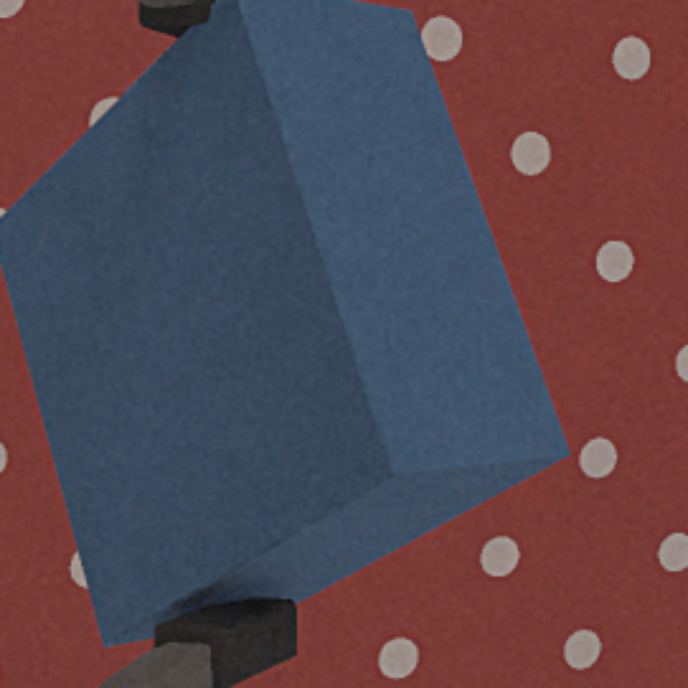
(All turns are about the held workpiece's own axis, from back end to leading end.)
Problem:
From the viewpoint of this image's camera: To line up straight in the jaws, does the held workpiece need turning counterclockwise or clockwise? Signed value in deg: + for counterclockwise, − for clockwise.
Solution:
-24.4
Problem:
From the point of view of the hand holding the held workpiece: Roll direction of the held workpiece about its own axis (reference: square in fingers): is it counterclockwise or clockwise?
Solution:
Counterclockwise
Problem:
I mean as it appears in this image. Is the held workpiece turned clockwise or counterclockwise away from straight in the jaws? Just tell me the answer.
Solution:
Counterclockwise
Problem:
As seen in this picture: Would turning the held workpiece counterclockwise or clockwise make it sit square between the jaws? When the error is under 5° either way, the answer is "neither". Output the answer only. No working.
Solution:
Clockwise
